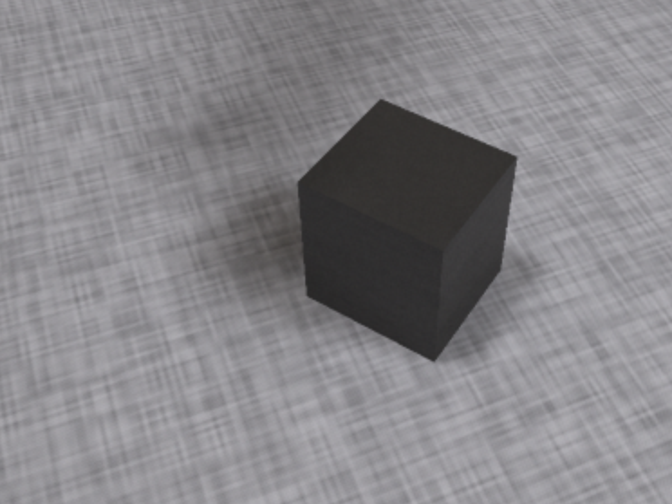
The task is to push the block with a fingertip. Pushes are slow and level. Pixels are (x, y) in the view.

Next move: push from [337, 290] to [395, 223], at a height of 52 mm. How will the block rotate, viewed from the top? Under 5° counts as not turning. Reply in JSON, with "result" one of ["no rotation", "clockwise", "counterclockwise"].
{"result": "no rotation"}
